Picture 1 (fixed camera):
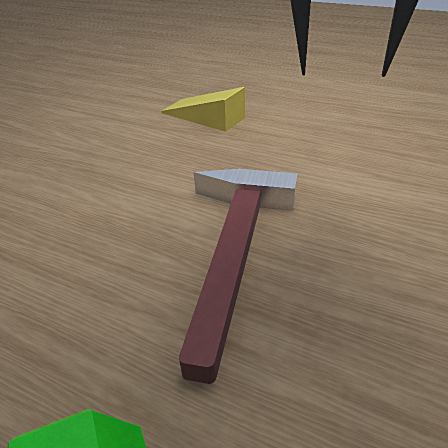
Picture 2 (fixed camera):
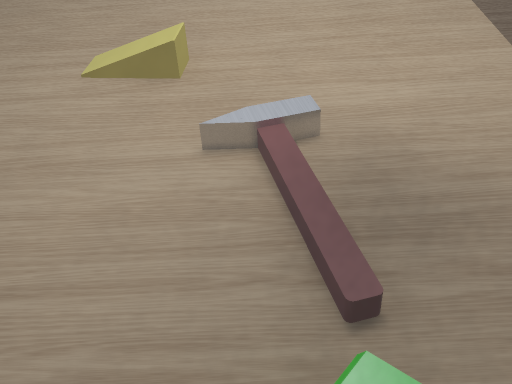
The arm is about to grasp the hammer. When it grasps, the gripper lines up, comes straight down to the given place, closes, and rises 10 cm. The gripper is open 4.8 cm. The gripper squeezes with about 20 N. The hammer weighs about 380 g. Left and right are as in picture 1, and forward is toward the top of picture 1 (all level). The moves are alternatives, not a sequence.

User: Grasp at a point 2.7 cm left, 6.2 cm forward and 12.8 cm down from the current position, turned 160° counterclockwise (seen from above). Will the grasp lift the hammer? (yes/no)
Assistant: no

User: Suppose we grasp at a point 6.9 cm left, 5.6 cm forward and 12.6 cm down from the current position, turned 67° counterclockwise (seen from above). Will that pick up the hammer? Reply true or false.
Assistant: true

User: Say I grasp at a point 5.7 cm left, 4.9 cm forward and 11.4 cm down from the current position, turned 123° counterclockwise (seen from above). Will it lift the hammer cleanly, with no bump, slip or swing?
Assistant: No

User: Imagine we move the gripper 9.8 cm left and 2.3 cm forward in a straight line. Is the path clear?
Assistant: Yes

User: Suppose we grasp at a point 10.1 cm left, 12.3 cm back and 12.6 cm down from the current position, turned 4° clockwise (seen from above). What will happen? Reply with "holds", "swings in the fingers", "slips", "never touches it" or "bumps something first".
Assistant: swings in the fingers

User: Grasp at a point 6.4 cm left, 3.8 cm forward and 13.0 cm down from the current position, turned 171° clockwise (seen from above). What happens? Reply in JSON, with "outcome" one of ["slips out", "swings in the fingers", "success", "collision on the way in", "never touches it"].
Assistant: {"outcome": "collision on the way in"}

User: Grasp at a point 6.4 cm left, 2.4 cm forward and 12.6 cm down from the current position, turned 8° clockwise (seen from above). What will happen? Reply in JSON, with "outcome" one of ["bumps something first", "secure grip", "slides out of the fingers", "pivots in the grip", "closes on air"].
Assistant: {"outcome": "secure grip"}

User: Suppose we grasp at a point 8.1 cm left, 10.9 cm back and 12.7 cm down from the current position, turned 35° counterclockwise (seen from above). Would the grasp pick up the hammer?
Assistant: No
